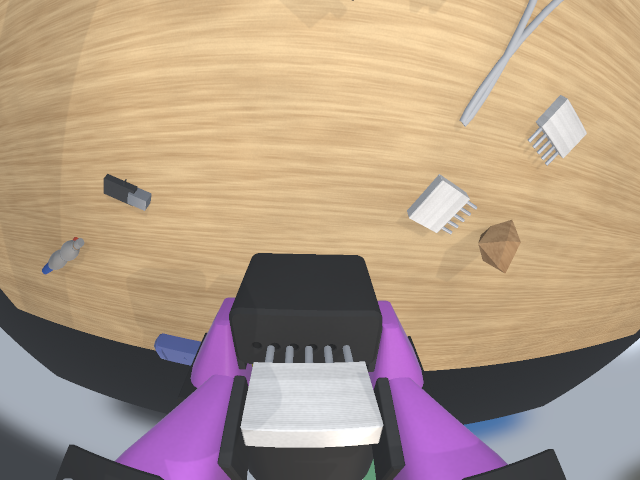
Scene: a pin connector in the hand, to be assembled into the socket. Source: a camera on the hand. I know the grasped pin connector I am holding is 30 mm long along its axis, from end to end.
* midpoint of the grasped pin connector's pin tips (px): (308,348)
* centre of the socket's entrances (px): (293,347)
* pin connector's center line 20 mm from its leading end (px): (310,402)
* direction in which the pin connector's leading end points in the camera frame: [-0.07, -0.26, 0.96]
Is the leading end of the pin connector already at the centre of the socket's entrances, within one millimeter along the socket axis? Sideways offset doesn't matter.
yes
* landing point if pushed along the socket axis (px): (308,347)
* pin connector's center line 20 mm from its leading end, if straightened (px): (307,409)
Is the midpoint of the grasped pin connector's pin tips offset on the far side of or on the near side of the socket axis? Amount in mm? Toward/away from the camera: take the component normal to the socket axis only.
0.5 mm to the near side
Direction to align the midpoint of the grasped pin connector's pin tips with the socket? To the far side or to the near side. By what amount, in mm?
0.5 mm to the far side
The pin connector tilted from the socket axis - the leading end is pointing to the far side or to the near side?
far side
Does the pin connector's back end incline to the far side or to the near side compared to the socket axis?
near side
